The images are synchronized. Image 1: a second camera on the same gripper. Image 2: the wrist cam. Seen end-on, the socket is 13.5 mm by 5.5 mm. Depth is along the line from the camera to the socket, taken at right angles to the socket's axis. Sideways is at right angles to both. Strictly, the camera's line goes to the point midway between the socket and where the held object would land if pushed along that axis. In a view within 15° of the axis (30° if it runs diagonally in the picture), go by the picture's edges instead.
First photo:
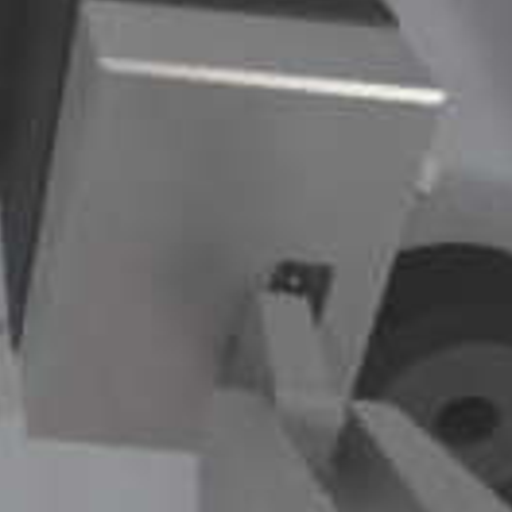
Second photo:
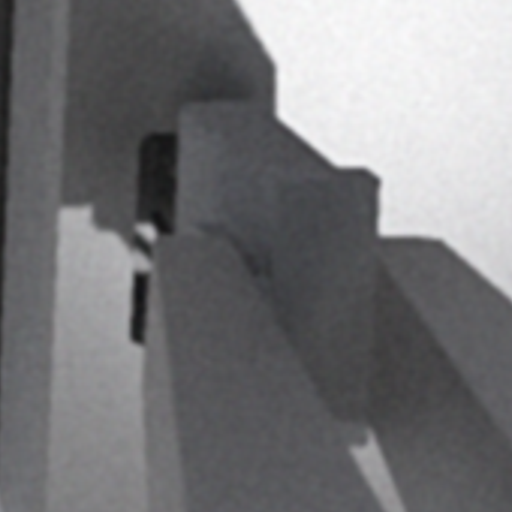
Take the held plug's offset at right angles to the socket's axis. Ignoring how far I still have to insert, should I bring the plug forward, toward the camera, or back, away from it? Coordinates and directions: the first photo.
I should bring it forward.
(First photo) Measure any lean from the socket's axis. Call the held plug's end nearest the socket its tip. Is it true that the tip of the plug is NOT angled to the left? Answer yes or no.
yes
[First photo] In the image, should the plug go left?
No
